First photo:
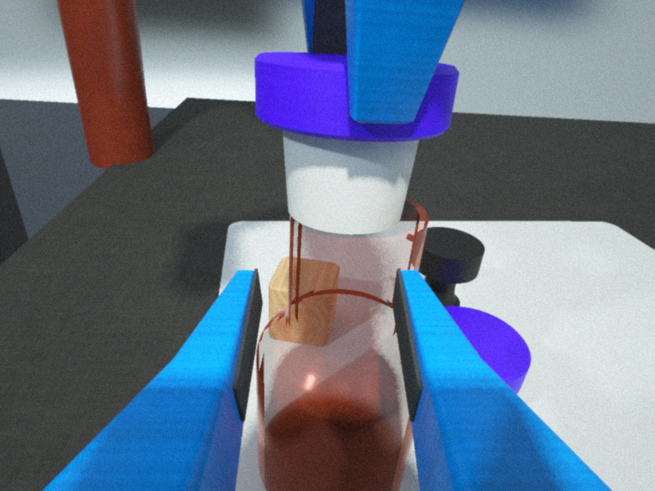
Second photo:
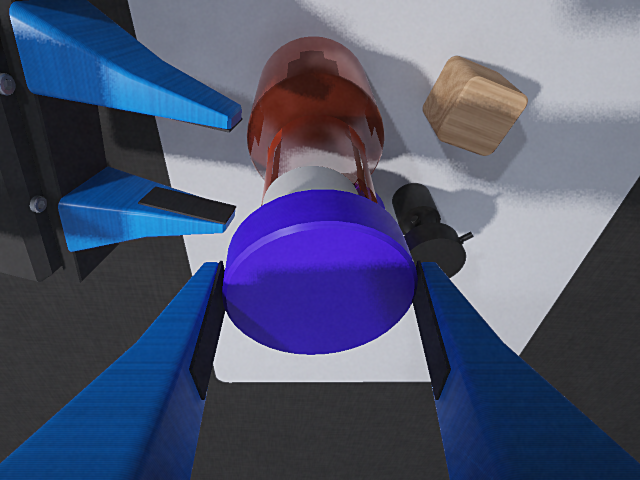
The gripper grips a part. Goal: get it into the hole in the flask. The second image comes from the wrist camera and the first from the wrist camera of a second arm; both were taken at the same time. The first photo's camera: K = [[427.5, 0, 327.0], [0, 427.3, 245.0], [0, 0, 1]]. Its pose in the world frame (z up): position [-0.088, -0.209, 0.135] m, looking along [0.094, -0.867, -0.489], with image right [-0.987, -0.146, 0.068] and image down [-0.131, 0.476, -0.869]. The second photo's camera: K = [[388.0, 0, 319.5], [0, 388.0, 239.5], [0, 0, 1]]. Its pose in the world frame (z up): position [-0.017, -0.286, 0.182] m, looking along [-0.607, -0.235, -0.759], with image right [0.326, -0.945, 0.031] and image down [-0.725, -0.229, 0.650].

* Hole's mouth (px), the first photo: [359, 209]
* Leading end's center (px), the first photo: [344, 210]
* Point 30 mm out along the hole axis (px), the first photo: [373, 89]
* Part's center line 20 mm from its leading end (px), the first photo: [350, 131]
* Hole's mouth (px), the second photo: [319, 219]
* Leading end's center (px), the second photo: [311, 208]
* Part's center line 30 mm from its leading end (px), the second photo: [319, 283]
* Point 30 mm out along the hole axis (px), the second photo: [323, 294]
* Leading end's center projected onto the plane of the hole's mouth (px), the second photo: [311, 207]
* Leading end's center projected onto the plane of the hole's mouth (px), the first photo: [344, 213]
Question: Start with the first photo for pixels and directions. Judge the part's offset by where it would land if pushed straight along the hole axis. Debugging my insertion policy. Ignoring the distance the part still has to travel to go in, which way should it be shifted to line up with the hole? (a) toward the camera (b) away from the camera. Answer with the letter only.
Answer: b
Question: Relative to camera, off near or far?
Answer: Near
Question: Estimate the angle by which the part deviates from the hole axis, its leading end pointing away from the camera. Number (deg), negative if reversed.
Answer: -2.8
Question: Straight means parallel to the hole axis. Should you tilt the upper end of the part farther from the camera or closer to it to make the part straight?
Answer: closer
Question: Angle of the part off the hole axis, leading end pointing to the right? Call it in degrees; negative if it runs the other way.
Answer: 0.9
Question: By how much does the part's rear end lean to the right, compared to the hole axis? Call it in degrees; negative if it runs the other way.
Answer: -0.9
